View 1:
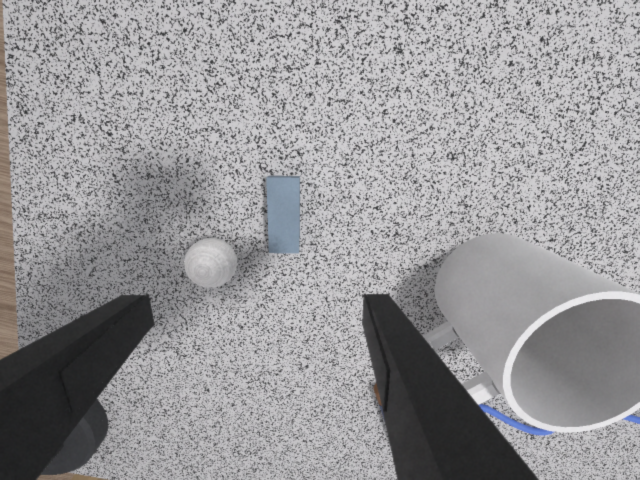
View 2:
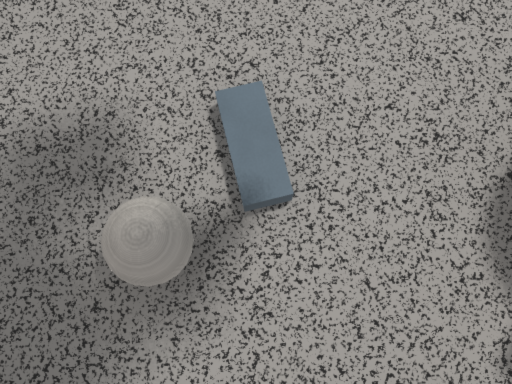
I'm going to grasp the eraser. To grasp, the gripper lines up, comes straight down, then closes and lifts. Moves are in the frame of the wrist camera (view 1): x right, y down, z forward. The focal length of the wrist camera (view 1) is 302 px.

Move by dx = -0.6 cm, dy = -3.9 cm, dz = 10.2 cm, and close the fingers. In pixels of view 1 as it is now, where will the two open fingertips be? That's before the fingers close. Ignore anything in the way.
[231, 213] and [331, 213]

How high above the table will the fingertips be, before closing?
1.4 cm

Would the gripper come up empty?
Yes
